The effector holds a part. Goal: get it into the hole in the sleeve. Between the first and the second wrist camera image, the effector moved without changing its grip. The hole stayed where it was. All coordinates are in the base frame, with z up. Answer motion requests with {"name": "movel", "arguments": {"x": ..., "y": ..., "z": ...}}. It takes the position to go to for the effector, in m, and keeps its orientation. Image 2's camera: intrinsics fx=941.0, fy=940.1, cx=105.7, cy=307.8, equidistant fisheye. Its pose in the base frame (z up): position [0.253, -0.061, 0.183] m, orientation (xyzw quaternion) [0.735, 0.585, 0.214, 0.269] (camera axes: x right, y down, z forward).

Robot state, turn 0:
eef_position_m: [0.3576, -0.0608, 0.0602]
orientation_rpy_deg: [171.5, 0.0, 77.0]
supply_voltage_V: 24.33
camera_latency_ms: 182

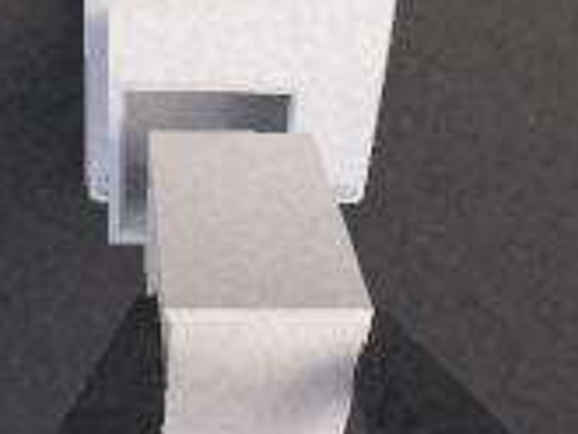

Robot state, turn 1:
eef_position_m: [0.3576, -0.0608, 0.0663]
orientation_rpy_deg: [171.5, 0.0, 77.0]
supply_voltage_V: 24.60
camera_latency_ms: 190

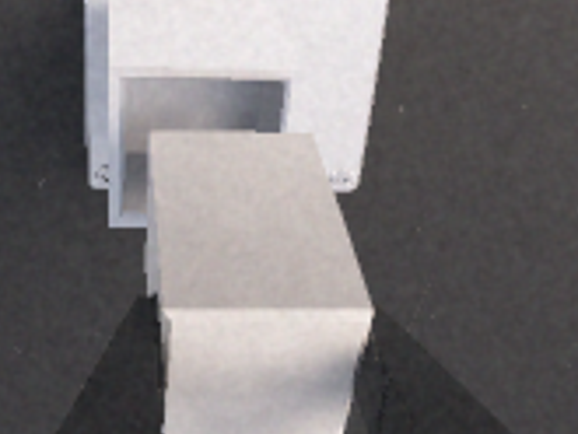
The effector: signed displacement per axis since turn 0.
[0.0000, 0.0000, 0.0061]

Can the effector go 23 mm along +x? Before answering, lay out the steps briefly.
Now at [0.3576, -0.0608, 0.0663]
Move by [0.0230, 0.0000, 0.0000]
x: 0.3576 + 0.0230 = 0.3806
y: -0.0608 + 0.0000 = -0.0608
z: 0.0663 + 0.0000 = 0.0663
Answer: {"name": "movel", "arguments": {"x": 0.3806, "y": -0.0608, "z": 0.0663}}

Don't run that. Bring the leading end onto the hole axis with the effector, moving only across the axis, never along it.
{"name": "movel", "arguments": {"x": 0.3544, "y": -0.0639, "z": 0.0663}}
